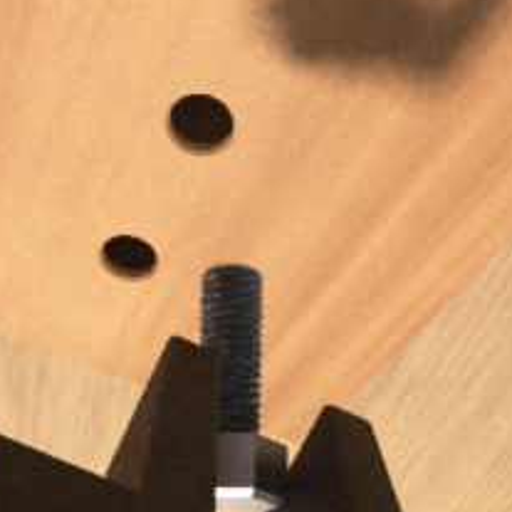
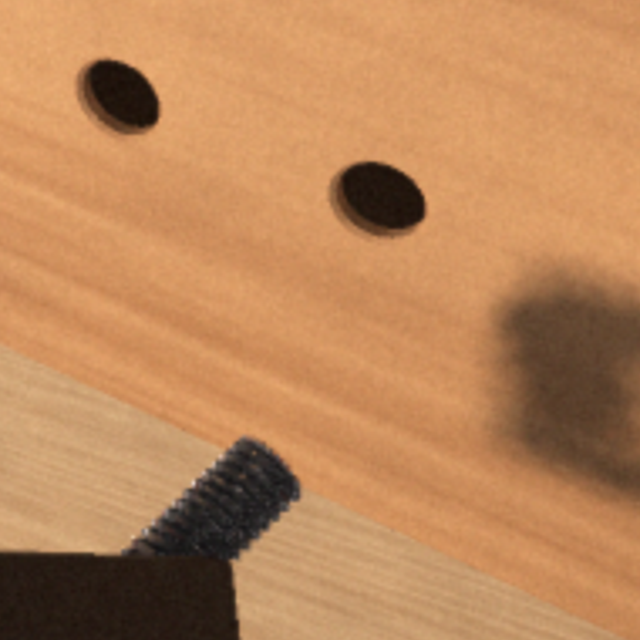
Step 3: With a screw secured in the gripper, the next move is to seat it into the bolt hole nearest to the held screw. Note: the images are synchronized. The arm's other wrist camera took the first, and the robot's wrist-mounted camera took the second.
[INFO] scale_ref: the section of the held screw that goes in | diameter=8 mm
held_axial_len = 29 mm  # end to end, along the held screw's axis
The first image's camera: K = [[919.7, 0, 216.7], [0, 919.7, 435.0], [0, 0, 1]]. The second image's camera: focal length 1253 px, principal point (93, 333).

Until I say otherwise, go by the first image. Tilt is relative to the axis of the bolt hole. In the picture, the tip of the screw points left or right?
left
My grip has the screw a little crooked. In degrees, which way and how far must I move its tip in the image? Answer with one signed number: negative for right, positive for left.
-7°
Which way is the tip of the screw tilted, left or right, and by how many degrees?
Left, 7 degrees
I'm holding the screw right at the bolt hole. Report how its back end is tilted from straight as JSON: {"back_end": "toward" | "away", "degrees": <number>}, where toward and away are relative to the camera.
{"back_end": "away", "degrees": 21}
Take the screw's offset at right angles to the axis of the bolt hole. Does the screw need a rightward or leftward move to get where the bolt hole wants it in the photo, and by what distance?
Leftward, 8 mm
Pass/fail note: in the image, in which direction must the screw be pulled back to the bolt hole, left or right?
Left
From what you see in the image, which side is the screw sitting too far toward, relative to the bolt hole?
The right
